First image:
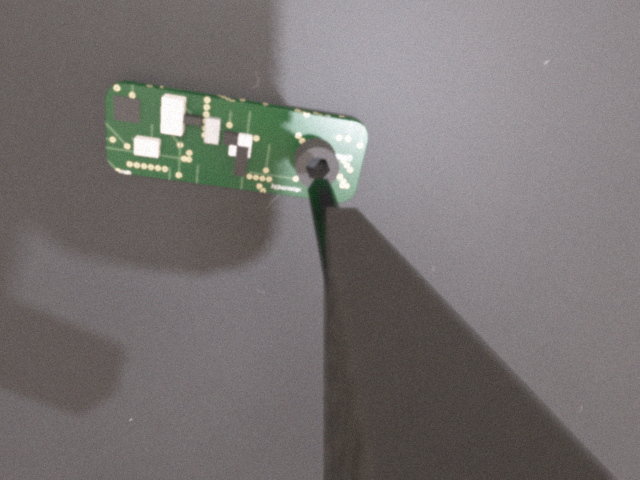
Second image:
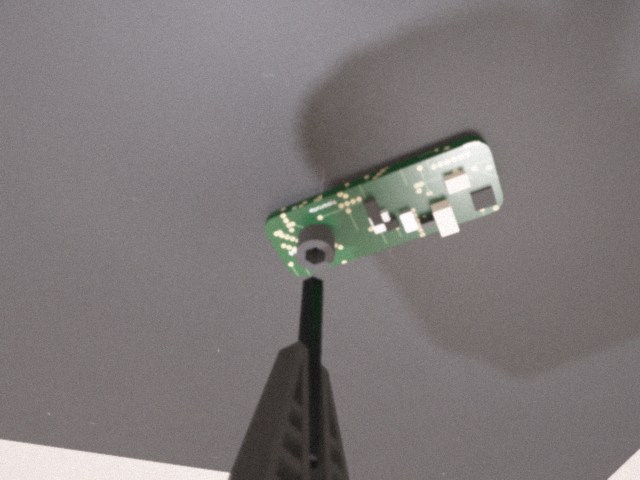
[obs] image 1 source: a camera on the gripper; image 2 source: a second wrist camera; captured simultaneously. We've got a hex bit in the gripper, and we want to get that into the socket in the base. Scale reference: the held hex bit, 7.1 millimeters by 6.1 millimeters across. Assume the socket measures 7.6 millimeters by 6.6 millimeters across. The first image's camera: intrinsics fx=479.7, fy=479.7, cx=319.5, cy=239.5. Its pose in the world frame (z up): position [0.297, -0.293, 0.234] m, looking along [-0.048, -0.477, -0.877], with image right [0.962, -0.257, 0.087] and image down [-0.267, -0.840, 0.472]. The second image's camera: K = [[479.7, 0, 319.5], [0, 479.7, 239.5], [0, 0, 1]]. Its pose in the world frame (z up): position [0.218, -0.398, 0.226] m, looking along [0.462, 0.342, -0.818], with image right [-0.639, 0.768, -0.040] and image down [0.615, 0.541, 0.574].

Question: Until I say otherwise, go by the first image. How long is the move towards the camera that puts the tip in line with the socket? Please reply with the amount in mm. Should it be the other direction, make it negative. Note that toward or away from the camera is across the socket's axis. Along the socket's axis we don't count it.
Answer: 0.3
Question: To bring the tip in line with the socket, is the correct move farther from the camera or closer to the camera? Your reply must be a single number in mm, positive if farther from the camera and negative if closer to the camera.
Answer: -0.3
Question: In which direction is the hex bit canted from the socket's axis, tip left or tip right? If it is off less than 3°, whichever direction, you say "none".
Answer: none
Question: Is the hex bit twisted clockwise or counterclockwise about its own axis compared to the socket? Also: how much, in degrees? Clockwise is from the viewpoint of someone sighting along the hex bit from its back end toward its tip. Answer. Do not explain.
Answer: 8° counterclockwise
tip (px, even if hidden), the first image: [320, 189]
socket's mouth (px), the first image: [317, 168]
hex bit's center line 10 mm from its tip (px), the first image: [324, 203]
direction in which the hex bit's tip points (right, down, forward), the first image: [-0.09, -0.45, 0.89]
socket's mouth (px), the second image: [315, 256]
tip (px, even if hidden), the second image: [313, 283]
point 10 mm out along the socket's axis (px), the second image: [313, 275]
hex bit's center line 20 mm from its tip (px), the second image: [310, 333]
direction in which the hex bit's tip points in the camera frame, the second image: [0.03, -0.59, 0.81]
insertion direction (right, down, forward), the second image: [0.04, -0.57, 0.82]
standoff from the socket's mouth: 14.8 mm
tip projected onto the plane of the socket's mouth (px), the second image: [315, 254]
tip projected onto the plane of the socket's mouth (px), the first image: [316, 170]
